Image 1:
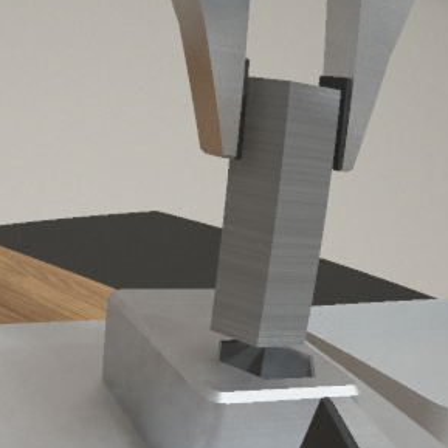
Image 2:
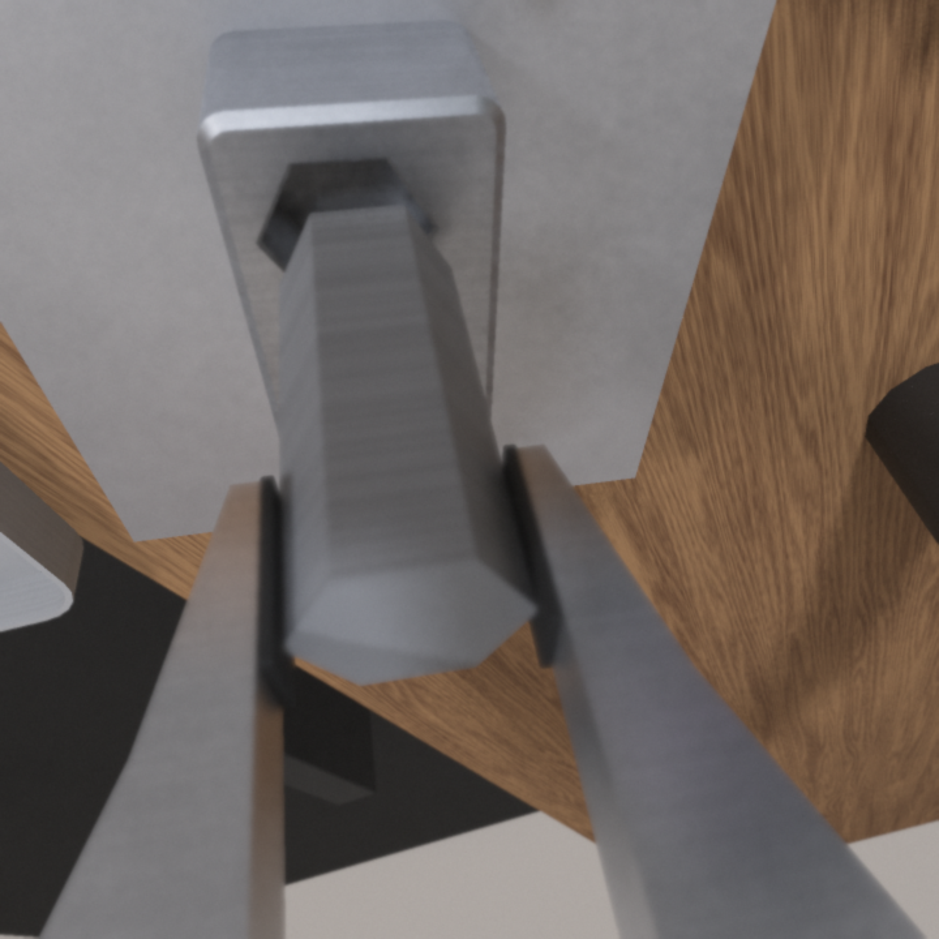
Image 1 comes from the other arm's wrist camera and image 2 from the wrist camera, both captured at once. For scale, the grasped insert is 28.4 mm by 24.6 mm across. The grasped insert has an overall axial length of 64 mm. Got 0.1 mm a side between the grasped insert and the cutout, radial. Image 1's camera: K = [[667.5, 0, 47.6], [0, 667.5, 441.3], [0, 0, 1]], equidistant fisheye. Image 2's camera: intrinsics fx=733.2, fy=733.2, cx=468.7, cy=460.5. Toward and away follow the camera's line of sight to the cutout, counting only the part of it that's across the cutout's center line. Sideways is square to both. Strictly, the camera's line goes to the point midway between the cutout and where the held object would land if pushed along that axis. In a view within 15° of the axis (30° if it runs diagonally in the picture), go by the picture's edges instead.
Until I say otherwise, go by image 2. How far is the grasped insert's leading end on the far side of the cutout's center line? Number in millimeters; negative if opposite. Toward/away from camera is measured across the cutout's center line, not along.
4
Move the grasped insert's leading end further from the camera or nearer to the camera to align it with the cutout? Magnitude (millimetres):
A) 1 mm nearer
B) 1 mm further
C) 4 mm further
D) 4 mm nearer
D
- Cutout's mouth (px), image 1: [266, 357]
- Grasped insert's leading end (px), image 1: [257, 329]
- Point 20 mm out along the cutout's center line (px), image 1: [278, 285]
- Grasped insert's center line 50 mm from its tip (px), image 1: [281, 140]
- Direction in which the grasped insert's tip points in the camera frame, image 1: [-0.03, 0.87, 0.50]
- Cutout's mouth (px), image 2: [348, 235]
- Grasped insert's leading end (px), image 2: [366, 276]
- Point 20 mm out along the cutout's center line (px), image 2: [357, 311]
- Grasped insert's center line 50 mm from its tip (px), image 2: [398, 522]
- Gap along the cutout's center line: 7 mm
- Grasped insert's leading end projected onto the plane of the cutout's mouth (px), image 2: [363, 252]
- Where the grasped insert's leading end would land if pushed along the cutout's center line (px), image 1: [253, 352]
